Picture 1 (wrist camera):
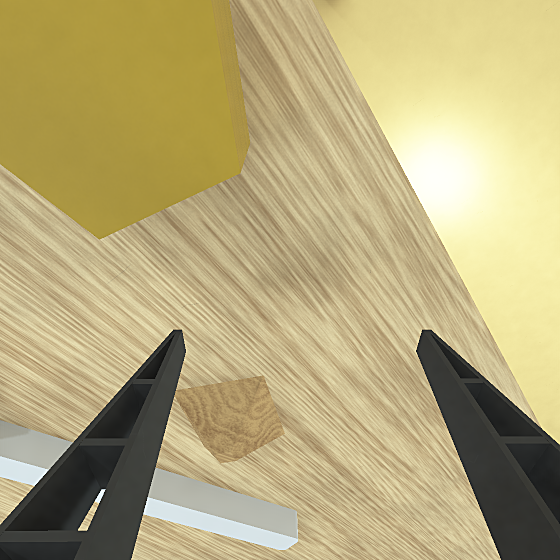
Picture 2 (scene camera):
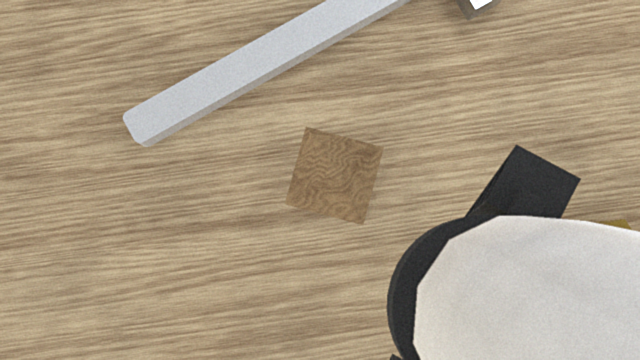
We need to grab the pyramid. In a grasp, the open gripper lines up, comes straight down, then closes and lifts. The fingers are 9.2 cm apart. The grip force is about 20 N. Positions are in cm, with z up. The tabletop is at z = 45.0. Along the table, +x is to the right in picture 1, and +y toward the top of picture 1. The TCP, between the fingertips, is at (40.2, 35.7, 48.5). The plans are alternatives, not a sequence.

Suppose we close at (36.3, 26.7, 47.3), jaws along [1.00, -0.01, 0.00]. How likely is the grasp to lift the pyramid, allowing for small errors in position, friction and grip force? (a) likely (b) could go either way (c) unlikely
c

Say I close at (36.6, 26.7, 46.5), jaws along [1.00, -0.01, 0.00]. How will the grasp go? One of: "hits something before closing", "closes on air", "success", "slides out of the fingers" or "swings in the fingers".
slides out of the fingers
